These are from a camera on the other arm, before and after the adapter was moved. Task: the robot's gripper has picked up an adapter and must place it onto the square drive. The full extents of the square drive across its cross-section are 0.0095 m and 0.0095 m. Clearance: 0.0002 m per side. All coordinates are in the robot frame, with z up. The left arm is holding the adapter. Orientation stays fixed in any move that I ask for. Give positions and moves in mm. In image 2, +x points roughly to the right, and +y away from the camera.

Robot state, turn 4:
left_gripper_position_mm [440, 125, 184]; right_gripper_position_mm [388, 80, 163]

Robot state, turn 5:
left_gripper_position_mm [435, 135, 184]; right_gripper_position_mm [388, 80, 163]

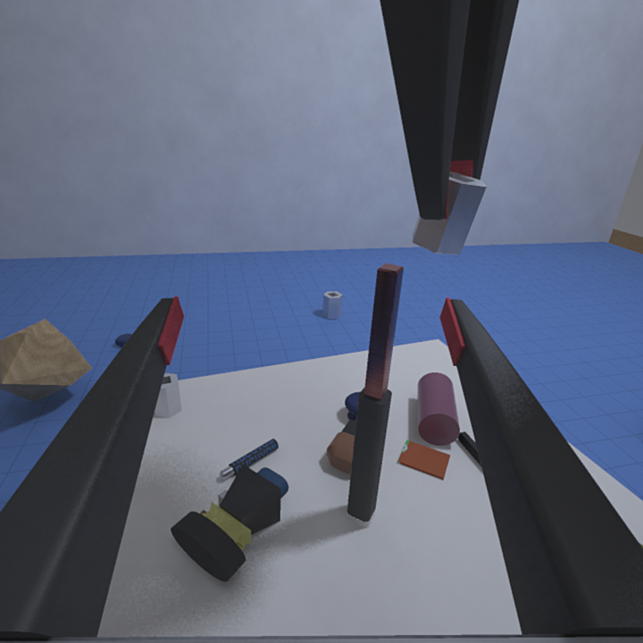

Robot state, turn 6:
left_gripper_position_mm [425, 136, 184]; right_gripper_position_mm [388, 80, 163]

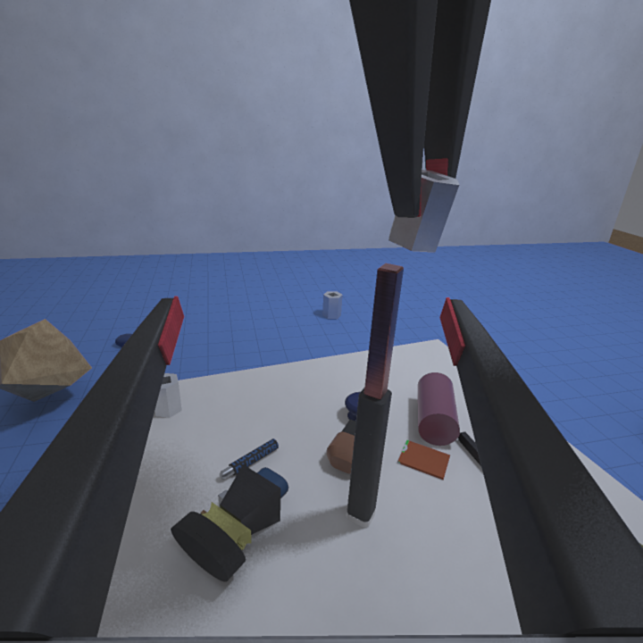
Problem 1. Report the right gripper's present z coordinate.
163 mm
